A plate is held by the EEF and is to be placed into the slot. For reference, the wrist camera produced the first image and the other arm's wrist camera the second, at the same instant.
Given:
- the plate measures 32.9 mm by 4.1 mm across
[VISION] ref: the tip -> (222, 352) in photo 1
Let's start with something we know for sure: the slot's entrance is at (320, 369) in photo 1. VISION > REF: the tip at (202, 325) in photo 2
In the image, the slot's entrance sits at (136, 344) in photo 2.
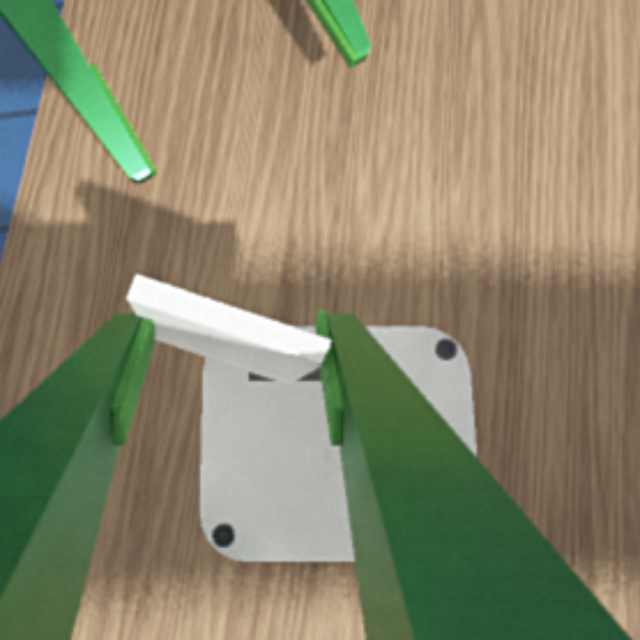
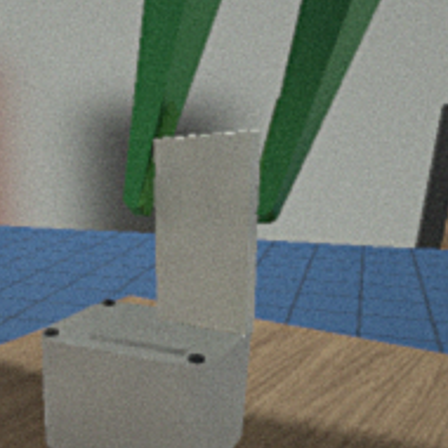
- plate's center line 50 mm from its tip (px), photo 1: (228, 321)
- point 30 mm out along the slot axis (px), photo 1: (330, 351)
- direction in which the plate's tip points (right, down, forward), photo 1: [-0.07, 0.26, 0.96]
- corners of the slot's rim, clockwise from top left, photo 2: (87, 338), (95, 334), (189, 350), (182, 355)
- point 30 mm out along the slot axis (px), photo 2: (138, 251)
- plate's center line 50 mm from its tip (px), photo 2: (203, 146)
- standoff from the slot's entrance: 10.5 mm
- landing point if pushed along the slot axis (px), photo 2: (200, 358)
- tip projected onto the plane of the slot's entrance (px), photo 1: (224, 359)
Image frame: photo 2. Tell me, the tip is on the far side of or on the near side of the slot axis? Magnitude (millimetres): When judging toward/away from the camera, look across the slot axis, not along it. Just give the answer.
near side, 11.2 mm
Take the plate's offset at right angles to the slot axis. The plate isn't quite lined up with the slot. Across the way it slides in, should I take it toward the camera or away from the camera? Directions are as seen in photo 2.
away
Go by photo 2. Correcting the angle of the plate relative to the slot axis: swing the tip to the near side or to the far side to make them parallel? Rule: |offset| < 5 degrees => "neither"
neither
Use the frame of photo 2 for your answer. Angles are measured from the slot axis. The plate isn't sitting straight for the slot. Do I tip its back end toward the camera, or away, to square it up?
Toward
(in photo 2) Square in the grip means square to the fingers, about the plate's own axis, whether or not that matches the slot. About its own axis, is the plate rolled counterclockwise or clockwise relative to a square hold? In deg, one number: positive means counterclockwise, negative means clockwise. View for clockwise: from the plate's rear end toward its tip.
-18
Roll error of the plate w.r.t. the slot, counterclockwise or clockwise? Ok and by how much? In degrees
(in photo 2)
clockwise, 18 degrees
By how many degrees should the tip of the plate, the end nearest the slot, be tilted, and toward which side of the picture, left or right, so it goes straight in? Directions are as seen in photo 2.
3° to the left
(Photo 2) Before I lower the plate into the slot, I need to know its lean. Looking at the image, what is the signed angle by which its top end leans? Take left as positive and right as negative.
3°
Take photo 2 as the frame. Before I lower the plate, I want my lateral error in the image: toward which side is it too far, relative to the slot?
The right.
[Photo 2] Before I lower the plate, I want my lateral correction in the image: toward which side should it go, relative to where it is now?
The left.
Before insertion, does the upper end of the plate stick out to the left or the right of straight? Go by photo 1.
right
